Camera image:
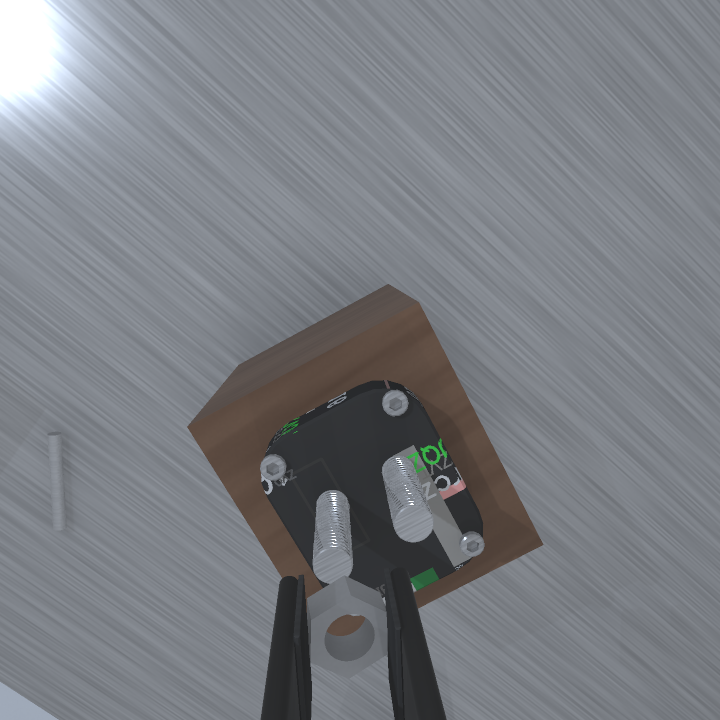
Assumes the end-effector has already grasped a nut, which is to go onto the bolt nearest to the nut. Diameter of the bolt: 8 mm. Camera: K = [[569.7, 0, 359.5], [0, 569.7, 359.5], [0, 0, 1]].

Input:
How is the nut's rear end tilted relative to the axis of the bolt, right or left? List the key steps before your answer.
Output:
Leading end at (343, 614)
10 mm back along its center line: (353, 650)
If it were straight, that would be at (344, 653)
The difference has a component of 9.2 px right
At about 6.32 px/mm, that's 9.2 / 6.32 = 1.5 mm
Its rear end leans asin(1.5 / 10) = 9° that way, so its leading end points left
Final answer: Right

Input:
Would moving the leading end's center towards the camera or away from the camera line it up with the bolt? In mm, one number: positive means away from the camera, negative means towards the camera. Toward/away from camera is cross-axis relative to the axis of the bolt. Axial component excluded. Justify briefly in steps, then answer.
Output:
Leading end at (343, 614), bolt at (332, 566)
Gap along the axis ≈ 10.9 mm
Pushed straight on, it lands at (342, 579)
Its miss has a component of 12.8 px away from the camera
Scale that way ≈ 4.71 px/mm
Offset = 12.8 / 4.71 = 2.7 mm
Final answer: -2.7

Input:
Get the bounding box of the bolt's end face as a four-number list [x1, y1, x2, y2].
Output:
[312, 548, 352, 584]

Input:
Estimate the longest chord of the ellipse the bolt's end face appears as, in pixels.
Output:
40

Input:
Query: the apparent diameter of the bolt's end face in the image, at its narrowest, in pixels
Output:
36

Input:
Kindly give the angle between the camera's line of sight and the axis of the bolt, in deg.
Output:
31

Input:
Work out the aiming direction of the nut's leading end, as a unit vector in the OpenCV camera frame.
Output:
[-0.19, -0.14, 0.97]

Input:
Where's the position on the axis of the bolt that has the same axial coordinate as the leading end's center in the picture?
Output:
(332, 600)
